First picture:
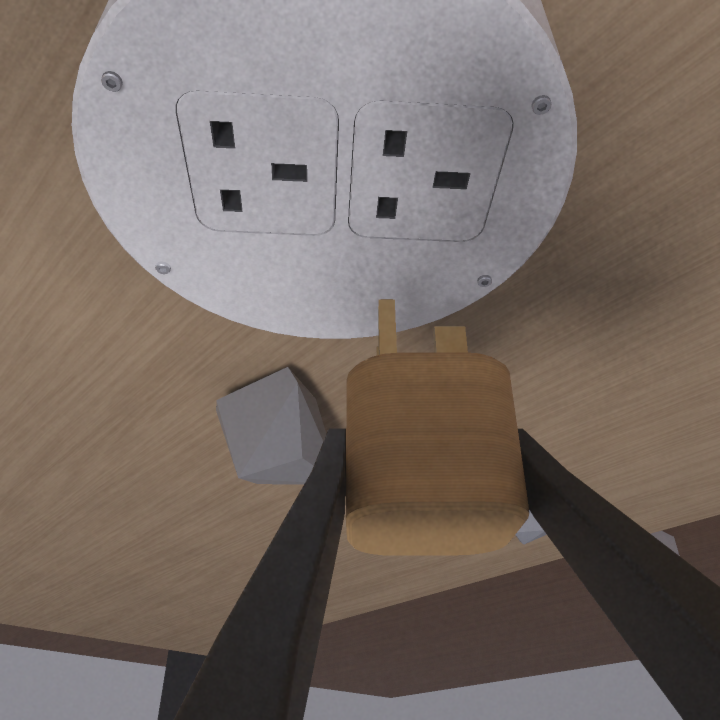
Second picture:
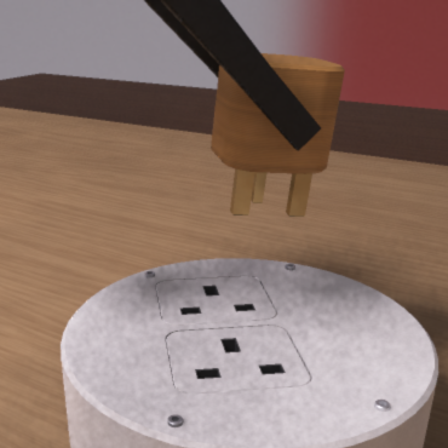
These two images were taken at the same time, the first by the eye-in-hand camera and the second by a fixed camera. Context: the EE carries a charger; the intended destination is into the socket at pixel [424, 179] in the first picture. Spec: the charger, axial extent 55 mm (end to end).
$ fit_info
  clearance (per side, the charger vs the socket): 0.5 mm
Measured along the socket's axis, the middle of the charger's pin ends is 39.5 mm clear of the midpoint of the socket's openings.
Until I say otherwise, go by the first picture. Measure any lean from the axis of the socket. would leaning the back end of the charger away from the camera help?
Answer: no
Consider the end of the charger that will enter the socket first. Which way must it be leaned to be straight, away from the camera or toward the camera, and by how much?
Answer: Away from the camera, 5°
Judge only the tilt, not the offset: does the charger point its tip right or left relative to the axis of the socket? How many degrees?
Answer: 0°
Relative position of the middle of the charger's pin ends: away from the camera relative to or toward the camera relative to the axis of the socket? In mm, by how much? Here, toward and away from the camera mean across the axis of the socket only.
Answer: Away, 16.8 mm
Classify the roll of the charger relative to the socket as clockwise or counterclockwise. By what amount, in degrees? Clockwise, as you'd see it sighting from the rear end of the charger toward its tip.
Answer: Counterclockwise, 3°
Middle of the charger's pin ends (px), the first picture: (420, 329)
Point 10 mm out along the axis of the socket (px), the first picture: (426, 203)
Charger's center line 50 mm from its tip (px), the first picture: (432, 515)
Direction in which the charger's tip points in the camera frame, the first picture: [-0.01, -0.86, 0.50]
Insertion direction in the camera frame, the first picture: [0.00, -0.82, 0.58]
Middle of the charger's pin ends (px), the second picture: (260, 206)
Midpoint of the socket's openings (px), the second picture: (213, 298)
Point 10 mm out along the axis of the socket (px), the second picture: (214, 276)
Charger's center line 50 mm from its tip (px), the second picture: (279, 72)
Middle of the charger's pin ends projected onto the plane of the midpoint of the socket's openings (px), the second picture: (255, 297)
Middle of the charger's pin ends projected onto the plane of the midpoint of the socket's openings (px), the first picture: (413, 225)
